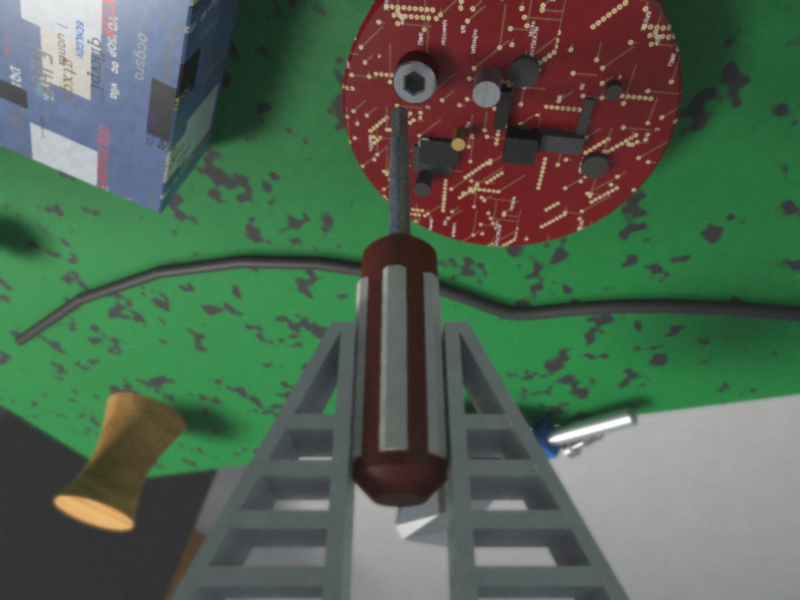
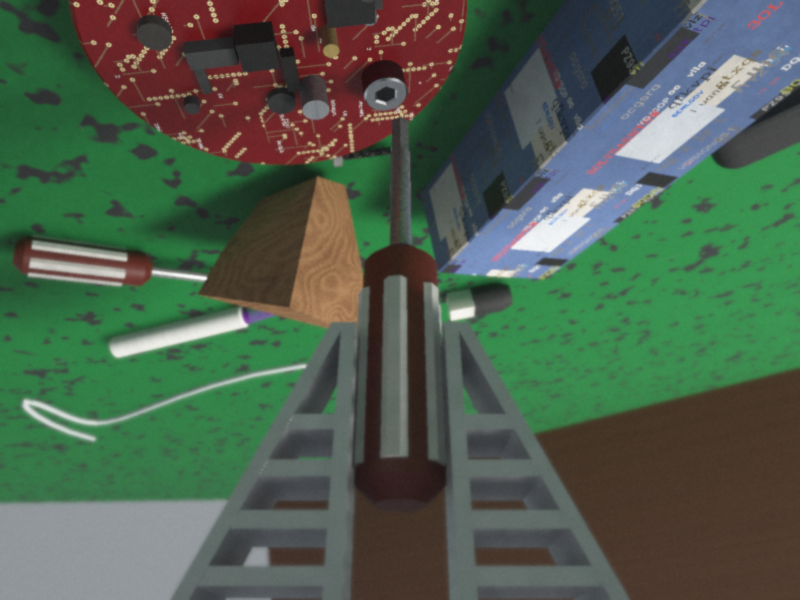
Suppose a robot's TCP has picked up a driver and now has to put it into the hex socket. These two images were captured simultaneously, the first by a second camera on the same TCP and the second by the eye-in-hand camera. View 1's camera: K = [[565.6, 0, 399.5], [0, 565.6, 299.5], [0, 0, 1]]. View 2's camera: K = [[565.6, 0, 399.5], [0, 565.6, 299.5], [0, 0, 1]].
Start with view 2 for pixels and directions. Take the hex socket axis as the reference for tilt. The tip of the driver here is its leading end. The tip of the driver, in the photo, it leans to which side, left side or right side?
right
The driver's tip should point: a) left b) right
a
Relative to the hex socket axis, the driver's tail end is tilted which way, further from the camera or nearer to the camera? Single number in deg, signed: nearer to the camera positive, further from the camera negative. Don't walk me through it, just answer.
+11
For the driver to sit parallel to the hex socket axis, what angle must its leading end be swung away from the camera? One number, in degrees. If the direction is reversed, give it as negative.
-11
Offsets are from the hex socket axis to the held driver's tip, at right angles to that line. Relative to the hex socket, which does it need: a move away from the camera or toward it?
away
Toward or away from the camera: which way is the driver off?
Toward the camera
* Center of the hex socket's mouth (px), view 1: (414, 83)
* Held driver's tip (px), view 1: (399, 112)
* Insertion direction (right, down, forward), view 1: [0.16, -0.72, 0.67]
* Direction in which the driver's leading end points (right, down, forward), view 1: [0.00, -0.83, 0.55]
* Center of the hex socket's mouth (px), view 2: (386, 95)
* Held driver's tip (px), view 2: (400, 123)
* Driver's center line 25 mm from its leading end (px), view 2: (400, 205)
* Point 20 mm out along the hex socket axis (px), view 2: (400, 164)
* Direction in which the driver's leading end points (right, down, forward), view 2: [0.00, -0.83, 0.55]
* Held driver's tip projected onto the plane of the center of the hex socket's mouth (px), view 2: (393, 89)
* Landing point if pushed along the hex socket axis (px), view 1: (406, 90)
